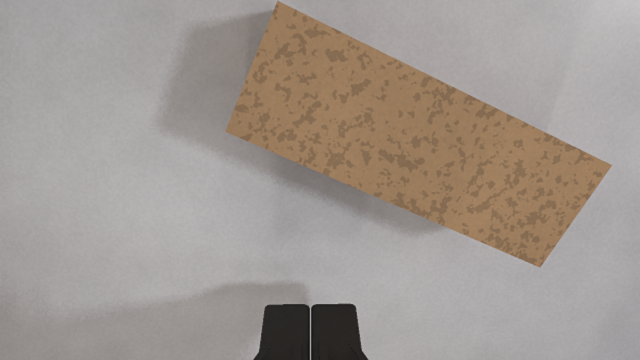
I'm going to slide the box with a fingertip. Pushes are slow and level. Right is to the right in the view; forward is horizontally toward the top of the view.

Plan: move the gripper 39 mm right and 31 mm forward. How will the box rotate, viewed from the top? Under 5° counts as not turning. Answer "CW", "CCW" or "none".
CCW

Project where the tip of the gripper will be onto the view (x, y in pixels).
(498, 188)

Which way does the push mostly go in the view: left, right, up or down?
right

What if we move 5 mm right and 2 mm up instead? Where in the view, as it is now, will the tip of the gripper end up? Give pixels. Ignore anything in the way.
(331, 322)
